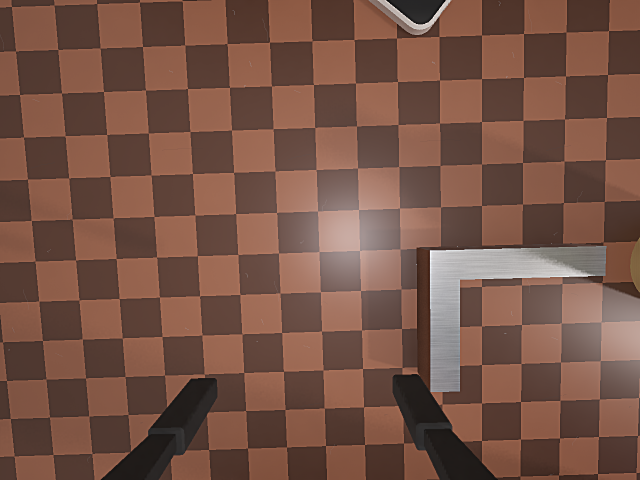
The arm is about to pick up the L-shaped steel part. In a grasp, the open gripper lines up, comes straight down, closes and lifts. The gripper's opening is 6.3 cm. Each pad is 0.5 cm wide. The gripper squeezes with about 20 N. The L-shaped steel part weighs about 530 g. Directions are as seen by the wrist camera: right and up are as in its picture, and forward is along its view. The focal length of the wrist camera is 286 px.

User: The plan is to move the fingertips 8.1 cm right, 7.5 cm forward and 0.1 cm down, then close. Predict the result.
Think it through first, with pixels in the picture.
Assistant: Open fingertips: (390, 326) and (491, 324)
Their height above the table: 1.4 cm
Way in: clear.
The fingers overlap it by 0.9 cm from their tips.
Width at the pads: 1.7 cm
Once gripped, the pads press on it head-on.
Weight: about 530 g
Center of mass: (477, 288), 3.3 cm horizontally from the middle of where it's gripped
The pads can hold that.
Answer: It's held firmly, and lifts cleanly.
